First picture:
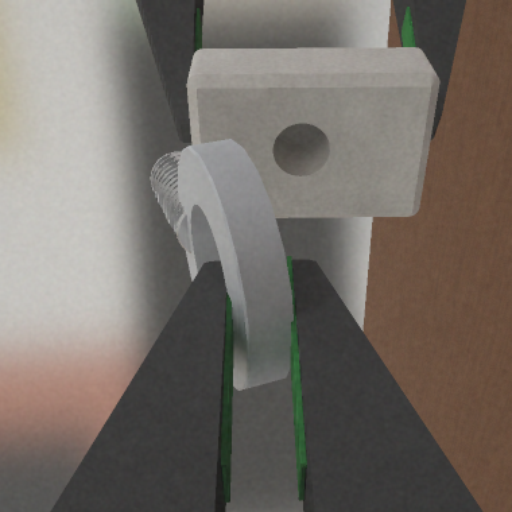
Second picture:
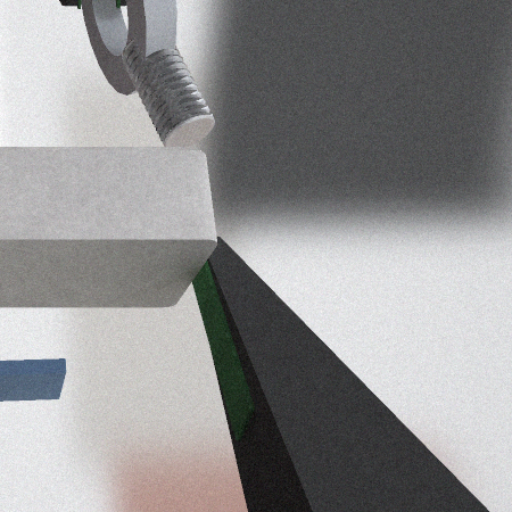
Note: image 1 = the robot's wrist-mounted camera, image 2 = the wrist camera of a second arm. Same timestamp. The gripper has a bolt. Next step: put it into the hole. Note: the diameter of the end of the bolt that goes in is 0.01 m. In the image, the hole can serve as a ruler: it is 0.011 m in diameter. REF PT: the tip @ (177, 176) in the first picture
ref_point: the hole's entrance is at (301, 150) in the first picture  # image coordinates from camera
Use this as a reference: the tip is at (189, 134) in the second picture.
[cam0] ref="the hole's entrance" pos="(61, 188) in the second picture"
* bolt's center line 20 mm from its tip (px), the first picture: (207, 228)
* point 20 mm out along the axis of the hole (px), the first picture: (307, 203)
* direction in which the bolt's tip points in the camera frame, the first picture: [-0.35, -0.55, 0.76]
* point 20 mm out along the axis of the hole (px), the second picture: (60, 93)
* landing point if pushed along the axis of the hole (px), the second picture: (196, 187)
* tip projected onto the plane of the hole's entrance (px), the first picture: (182, 150)
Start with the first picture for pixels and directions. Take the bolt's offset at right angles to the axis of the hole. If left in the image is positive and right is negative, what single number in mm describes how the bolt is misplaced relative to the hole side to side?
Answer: +22.7 mm
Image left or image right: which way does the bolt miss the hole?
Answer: Image left
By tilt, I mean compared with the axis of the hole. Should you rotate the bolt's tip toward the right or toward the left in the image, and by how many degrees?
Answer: Toward the right, 19°
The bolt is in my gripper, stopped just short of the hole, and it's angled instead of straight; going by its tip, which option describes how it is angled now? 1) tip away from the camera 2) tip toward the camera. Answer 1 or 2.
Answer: 1
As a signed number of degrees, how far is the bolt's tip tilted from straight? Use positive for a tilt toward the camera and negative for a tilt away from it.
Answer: -5°
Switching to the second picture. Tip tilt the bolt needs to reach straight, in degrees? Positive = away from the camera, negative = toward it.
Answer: -6°
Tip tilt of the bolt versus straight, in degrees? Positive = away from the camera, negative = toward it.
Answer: +6°
